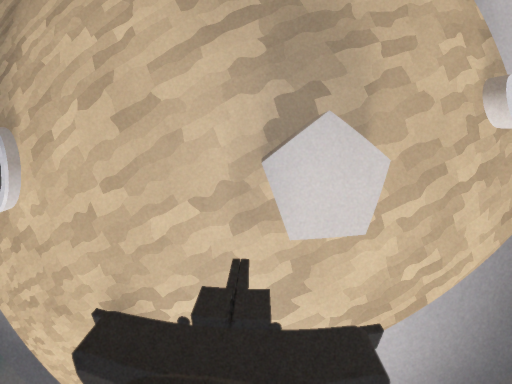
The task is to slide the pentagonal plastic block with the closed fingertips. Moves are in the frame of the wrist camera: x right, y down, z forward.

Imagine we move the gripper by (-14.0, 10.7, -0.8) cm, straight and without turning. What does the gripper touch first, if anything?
Nothing

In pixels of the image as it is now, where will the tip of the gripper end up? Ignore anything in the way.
(87, 368)

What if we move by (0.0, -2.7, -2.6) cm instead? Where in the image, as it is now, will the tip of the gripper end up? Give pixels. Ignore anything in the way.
(237, 235)

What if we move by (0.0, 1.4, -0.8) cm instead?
(240, 296)
